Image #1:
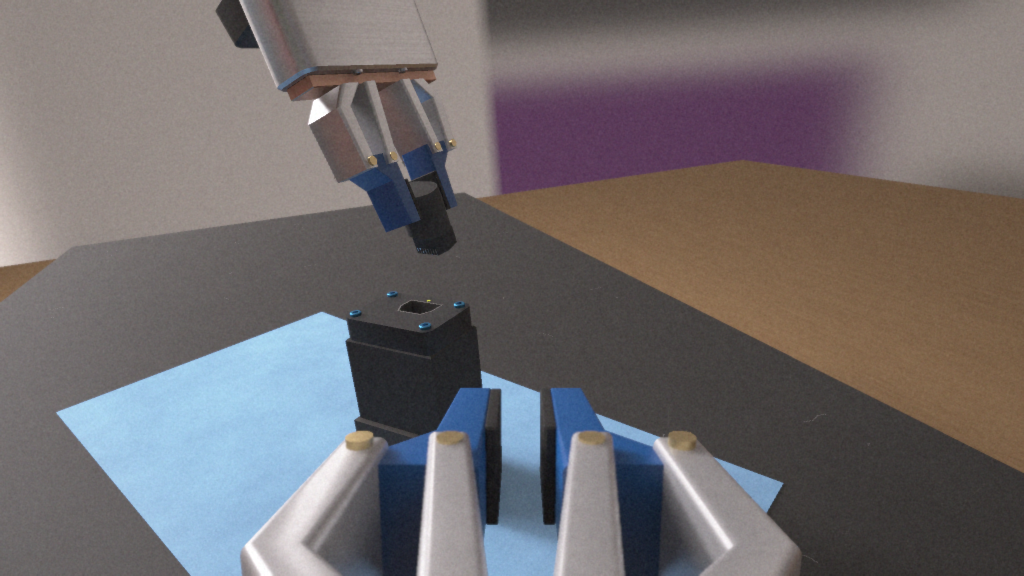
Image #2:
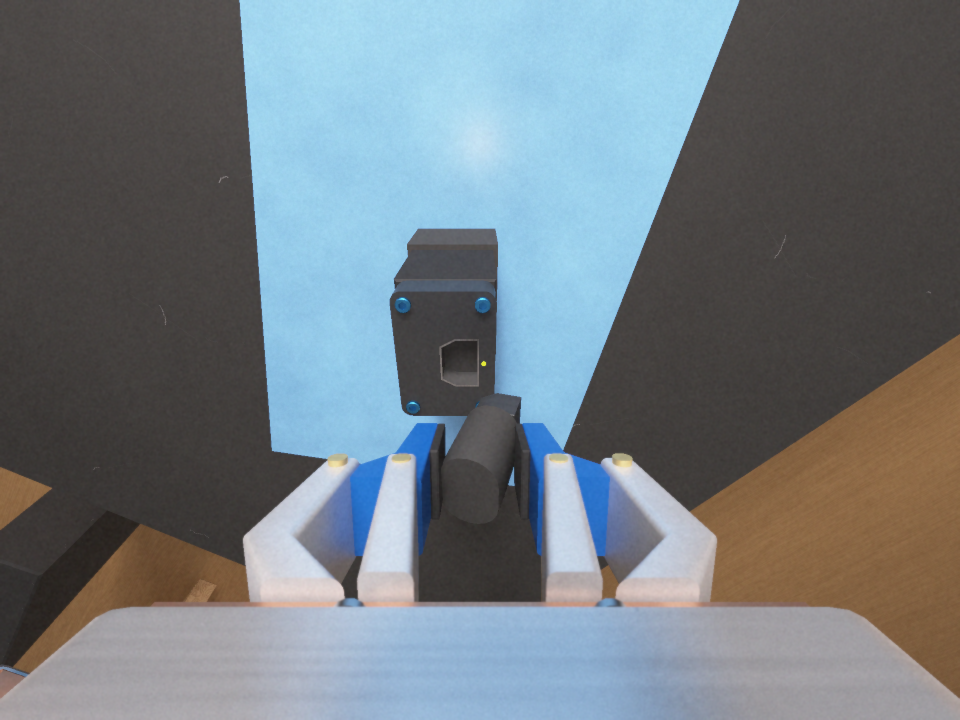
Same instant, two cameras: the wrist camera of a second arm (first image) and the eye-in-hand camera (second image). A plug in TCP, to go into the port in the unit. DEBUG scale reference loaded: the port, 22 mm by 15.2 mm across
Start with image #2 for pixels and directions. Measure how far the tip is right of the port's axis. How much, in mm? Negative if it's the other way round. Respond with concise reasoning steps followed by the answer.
Tip at [500, 417], port at [459, 363]
Gap along the axis ≈ 31.5 mm
Pushed straight in, it lands at [497, 373]
Its miss has a component of 37.8 px right
Scale that way ≈ 2.3 px/mm
Offset = 37.8 / 2.3 = 16.4 mm
Answer: 16.4
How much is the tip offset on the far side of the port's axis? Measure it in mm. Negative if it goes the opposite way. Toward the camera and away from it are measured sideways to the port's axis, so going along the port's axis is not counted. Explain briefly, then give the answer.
Image #2: tip at [500, 417], port at [459, 363]
Image #1: tip at [435, 247], port at [417, 307]
Let g be the gap along the axis, d the offset away from image #2's camera, and s the offset to the right in image #2
s ≈ 16.4 mm
In image #2 it looks 18.4 mm out along the axis: 0.49 g + 0.87 d - 0.08 s = 18.4
In image #1 it looks 32.6 mm out along the axis: 0.93 g - 0.24 d + 0.27 s = 32.6
Solving: g = 31.6 mm, d = 4.9 mm
Answer: 4.9
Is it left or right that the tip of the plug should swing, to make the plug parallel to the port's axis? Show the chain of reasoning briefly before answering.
Tip at [500, 417]
30 mm back along its center line: [476, 474]
If it were straight, that would be at [505, 478]
The difference has a component of 28.9 px left
At about 3.3 px/mm, that's 28.9 / 3.3 = 8.8 mm
Its back end leans asin(8.8 / 30) = 17° that way, so its tip points right
Answer: left
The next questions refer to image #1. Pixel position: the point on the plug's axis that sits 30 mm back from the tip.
[419, 201]
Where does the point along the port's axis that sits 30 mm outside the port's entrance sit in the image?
[410, 257]
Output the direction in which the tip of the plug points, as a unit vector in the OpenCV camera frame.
[0.20, 0.79, 0.58]
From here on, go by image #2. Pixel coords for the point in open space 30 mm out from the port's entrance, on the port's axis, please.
[456, 403]
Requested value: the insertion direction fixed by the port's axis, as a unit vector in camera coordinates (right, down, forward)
[0.00, -0.48, 0.88]
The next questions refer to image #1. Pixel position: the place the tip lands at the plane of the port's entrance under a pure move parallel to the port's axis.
[441, 298]
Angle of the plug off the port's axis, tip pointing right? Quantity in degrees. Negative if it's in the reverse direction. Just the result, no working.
11
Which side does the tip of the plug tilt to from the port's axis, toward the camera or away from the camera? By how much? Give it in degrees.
away, 13 deg
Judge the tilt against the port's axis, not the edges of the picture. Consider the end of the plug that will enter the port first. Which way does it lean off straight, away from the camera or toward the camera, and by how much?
Away from the camera, 13°
